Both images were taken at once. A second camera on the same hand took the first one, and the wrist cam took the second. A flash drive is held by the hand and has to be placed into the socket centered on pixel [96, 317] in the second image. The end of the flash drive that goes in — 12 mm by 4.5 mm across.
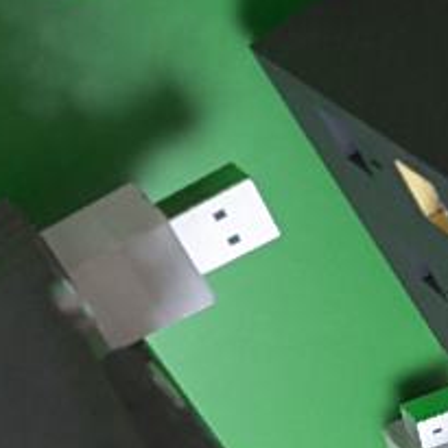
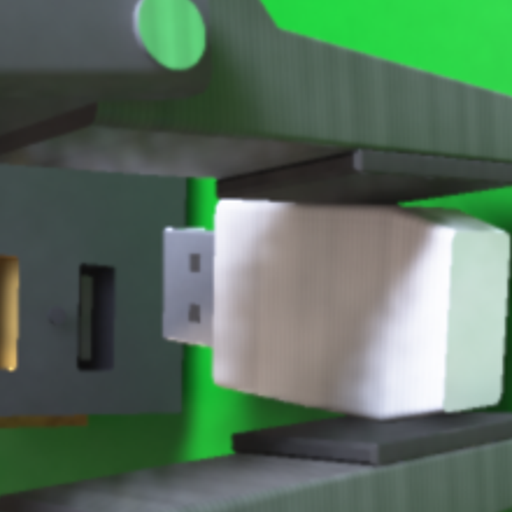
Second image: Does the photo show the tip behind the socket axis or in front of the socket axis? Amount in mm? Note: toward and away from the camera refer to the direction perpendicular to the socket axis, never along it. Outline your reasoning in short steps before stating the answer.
The second image: tip at x=179, y=283, socket at x=96, y=317
The first image: tip at x=256, y=197, socket at x=345, y=142
Let g be the gap along the axis, d the offset away from the second image's camera, and s the offset downward in the second image
s ≈ -3.4 mm
In the second image it looks 9.0 mm out along the axis: 0.54 g + 0.84 d + 0.02 s = 9.0
In the first image it looks 12.5 mm out along the axis: 0.98 g + 0.14 d - 0.14 s = 12.5
Solving: g = 11.8 mm, d = 3.2 mm
=> 3.2 mm behind
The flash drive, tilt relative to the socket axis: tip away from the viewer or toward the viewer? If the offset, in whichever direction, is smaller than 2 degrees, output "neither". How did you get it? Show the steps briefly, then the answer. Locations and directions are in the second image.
If it were straight, the flash drive would be seen about 37° from end-on
It's seen about 37° from end-on
Its rear end leans 37 - 37 = 0°
=> neither
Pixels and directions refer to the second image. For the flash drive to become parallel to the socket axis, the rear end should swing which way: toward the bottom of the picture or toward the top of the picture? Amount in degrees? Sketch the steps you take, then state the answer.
Tip at x=179, y=283
30 mm back along its center line: x=379, y=308
If it were straight, that would be at x=382, y=269
The difference has a component of 38.7 px toward the bottom of the picture
At about 11.03 px/mm, that's 38.7 / 11.03 = 3.5 mm
Its rear end leans asin(3.5 / 30) = 7° that way, so its tip points toward the top of the picture
=> 7 degrees up
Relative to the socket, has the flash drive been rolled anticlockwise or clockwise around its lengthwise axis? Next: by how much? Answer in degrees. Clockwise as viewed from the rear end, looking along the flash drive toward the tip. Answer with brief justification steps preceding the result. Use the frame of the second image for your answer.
Across its tip, its midline runs from x=178, y=337 to x=180, y=228
Matched to the socket, that would run from x=174, y=337 to x=184, y=229
So it's rolled about 6° anticlockwise
=> 6 degrees anticlockwise
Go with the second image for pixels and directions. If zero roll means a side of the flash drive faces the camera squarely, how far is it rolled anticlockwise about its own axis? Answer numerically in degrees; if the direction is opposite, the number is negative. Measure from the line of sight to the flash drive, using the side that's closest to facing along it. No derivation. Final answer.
7
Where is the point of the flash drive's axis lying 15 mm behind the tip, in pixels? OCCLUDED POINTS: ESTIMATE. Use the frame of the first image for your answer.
x=156, y=250
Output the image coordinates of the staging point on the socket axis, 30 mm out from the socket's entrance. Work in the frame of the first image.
x=139, y=269
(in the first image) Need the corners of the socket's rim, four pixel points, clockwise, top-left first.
x=314, y=104, x=343, y=124, x=376, y=180, x=347, y=158
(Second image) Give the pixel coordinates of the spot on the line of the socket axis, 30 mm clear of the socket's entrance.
x=271, y=311
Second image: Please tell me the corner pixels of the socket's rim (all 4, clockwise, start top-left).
x=79, y=262, x=115, y=266, x=113, y=371, x=77, y=370
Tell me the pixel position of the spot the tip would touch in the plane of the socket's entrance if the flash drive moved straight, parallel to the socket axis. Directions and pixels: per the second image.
x=117, y=287
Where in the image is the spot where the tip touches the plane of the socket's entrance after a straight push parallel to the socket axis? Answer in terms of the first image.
x=339, y=146
